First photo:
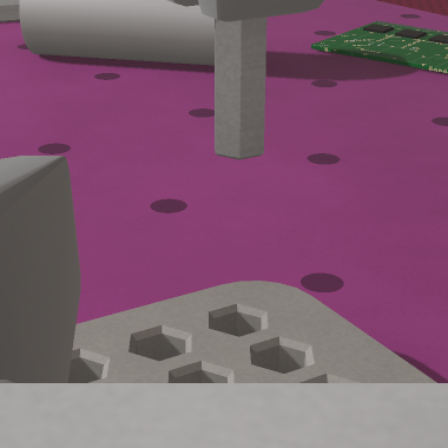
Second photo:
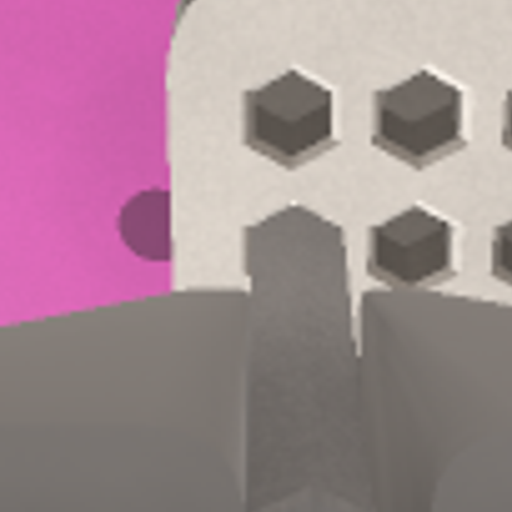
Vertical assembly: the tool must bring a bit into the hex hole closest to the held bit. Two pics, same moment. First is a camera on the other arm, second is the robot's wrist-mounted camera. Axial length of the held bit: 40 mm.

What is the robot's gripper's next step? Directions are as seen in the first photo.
It's lined up and straight, so push it straight in.
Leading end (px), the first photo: (238, 151)
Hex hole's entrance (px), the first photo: (238, 319)
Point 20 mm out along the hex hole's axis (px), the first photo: (239, 205)
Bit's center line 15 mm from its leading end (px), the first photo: (240, 53)
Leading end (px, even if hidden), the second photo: (297, 249)
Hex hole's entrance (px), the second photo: (292, 117)
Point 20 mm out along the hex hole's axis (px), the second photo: (295, 202)
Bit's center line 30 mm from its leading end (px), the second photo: (306, 454)
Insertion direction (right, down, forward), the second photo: [0.00, -0.53, 0.85]
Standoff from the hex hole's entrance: 28.9 mm
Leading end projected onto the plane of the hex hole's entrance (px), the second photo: (292, 119)
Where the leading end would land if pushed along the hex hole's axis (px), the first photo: (237, 320)
